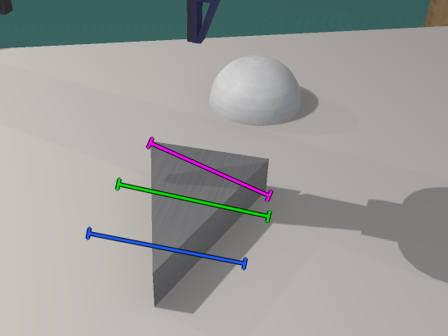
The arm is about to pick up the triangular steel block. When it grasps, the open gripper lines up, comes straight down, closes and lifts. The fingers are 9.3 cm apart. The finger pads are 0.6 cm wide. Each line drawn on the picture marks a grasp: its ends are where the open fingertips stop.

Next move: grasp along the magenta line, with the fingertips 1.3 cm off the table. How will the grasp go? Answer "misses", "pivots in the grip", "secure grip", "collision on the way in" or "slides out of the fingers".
slides out of the fingers
